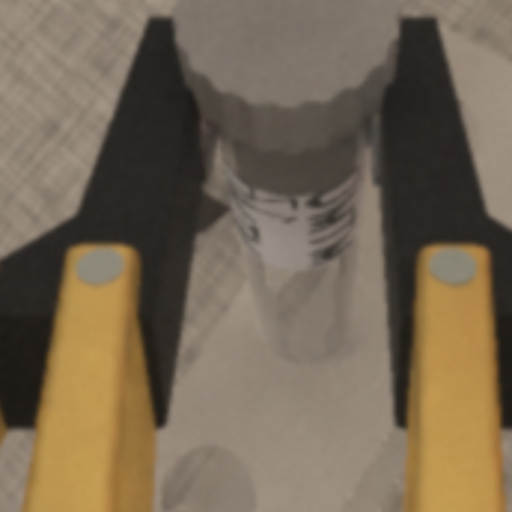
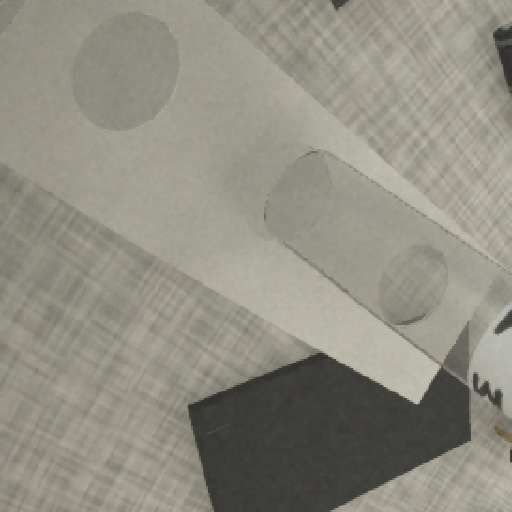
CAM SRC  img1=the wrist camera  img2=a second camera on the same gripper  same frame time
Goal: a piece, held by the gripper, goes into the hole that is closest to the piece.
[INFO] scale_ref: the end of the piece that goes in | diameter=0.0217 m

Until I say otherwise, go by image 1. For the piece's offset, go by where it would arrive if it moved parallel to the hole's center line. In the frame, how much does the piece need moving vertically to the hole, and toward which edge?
0.9 mm, toward the top edge
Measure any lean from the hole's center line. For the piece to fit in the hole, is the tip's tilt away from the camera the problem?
Yes
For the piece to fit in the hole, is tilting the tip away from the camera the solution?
No
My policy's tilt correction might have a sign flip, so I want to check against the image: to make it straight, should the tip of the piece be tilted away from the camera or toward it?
The tip should be tilted toward the camera.
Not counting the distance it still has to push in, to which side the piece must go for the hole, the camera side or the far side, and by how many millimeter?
To the camera side, 1.1 mm.
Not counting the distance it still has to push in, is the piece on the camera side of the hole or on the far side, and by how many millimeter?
On the far side, 1.1 mm.
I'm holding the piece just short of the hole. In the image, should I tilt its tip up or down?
Up
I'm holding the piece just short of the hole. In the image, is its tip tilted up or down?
Down
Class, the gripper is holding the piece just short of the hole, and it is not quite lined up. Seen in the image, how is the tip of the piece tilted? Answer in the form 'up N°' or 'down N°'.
down 17°
